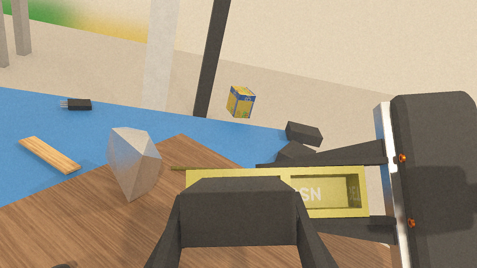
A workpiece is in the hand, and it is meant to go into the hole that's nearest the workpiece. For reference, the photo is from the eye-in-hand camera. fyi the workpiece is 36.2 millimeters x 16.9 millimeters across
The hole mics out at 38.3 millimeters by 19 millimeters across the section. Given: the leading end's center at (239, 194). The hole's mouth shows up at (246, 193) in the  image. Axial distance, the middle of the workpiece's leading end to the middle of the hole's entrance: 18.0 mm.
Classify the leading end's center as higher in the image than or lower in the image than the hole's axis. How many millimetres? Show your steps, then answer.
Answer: Leading end at (239, 194), hole at (246, 193)
Gap along the axis ≈ 18.0 mm
Pushed straight in, it lands at (239, 193)
Its miss has a component of 0.2 px down in the image
Scale that way ≈ 1.84 px/mm
Offset = 0.2 / 1.84 = 0.1 mm
So: Lower, 0.1 mm

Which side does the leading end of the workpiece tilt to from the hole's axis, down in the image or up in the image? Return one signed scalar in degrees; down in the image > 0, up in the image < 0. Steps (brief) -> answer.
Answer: Leading end at (239, 194)
50 mm back along its center line: (238, 218)
If it were straight, that would be at (240, 195)
The difference has a component of 22.8 px down in the image
At about 3.25 px/mm, that's 22.8 / 3.25 = 7.0 mm
Its tail end leans asin(7.0 / 50) = 8° that way, so its leading end points up in the image
So: -8

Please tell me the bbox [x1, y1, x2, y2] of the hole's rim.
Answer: [212, 175, 282, 212]

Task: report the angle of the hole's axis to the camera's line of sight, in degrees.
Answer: 2 degrees

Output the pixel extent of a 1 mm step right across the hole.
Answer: 1.8

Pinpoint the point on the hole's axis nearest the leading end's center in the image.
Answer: (247, 193)
